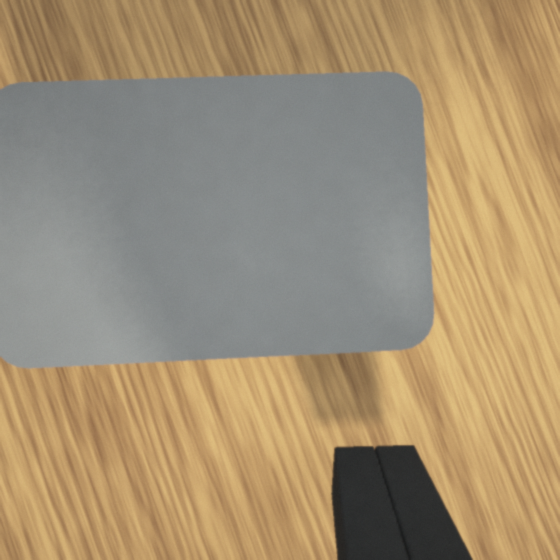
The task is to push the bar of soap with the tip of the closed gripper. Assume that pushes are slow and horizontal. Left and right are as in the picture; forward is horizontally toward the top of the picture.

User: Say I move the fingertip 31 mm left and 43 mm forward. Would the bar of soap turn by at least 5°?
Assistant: No

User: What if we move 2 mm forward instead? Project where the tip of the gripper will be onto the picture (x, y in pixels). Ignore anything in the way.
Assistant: [371, 460]

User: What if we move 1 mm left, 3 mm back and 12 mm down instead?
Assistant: [356, 464]
